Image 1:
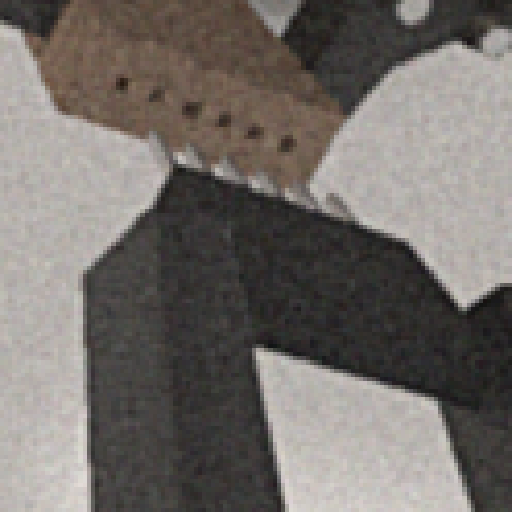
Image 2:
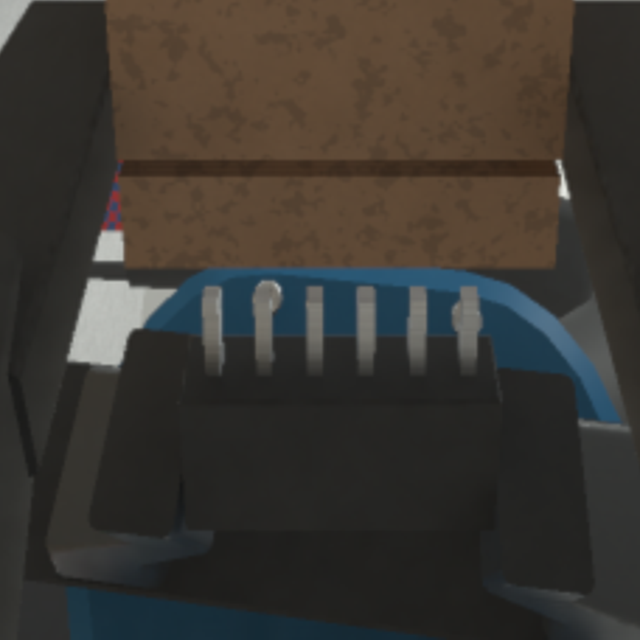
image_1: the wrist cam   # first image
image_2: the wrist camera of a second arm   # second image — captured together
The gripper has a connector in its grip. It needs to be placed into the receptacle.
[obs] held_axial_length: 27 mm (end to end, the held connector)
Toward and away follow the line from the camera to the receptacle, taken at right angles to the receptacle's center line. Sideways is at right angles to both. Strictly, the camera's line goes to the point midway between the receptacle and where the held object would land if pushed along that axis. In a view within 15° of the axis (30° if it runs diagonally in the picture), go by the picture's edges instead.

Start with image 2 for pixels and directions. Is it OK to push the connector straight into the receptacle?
Yes. It's lined up and straight, so push it straight in.

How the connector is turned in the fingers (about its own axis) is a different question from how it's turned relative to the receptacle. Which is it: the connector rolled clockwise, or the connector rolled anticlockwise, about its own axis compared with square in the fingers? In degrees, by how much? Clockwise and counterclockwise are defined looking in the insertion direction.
6° clockwise

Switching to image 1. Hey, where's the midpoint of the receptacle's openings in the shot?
(207, 116)

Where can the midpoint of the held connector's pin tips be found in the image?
(244, 169)

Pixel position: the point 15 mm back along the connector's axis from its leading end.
(306, 261)

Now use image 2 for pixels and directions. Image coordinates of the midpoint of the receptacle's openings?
(339, 205)

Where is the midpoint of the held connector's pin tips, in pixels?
(340, 294)

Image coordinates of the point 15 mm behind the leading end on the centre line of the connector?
(340, 409)

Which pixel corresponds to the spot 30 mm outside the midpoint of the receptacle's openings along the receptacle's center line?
(339, 440)

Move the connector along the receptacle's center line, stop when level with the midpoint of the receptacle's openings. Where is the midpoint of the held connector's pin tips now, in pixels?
(340, 206)

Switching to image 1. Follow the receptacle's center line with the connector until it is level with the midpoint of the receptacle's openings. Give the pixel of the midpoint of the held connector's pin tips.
(208, 115)
